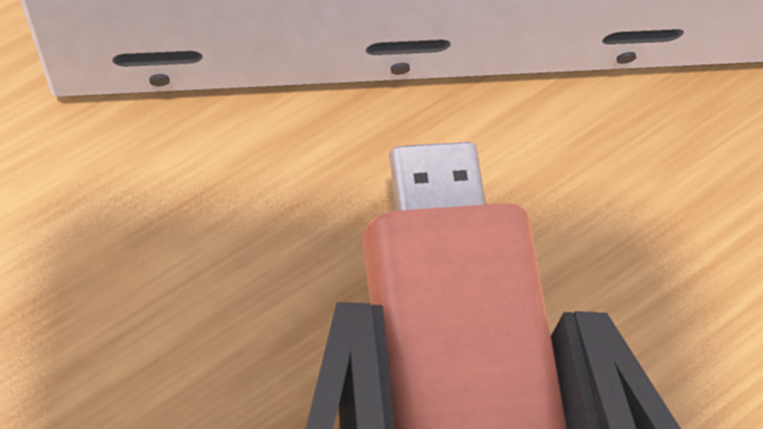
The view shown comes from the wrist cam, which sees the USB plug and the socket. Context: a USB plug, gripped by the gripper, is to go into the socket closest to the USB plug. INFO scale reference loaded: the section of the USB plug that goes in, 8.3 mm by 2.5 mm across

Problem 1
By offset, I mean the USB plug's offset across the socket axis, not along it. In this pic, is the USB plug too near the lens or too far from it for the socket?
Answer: Too near
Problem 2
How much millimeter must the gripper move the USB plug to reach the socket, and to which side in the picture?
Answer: 1 mm to the left
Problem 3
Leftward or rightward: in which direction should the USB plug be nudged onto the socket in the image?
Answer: Leftward
